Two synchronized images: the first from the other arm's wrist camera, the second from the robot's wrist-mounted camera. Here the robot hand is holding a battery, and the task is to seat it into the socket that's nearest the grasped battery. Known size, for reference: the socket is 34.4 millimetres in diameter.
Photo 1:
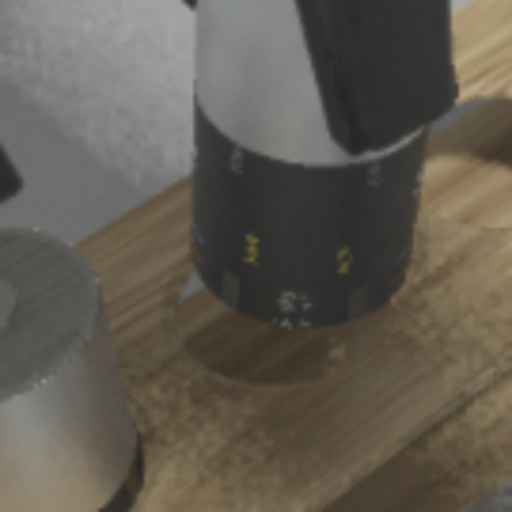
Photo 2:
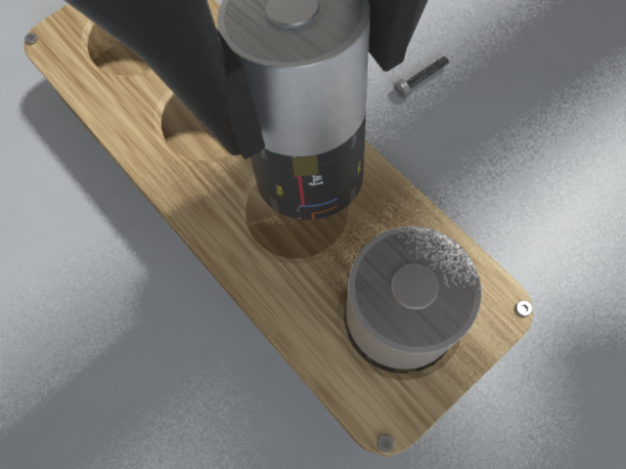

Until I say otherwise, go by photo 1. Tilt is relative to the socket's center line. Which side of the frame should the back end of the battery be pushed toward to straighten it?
Left
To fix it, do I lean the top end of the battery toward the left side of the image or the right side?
Left side
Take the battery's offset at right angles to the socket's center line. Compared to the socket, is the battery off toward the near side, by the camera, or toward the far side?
Toward the near side, 5.6 mm.
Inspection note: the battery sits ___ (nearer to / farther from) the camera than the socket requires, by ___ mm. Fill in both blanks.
Nearer to, 5.6 mm
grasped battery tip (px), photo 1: (300, 249)
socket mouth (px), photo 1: (281, 298)
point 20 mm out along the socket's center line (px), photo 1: (268, 207)
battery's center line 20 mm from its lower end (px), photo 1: (309, 148)
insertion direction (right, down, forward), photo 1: [0.05, 0.69, 0.72]
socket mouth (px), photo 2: (296, 208)
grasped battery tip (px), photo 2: (309, 174)
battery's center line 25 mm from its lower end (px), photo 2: (304, 121)
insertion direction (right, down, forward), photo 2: [0.06, 0.35, 0.94]
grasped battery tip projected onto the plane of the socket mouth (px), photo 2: (311, 195)
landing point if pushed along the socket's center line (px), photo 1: (309, 321)
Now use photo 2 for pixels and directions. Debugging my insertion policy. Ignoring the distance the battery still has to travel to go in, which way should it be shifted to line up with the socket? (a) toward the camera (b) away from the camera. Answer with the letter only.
a
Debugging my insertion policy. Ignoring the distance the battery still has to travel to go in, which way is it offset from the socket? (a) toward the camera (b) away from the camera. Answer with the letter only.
b
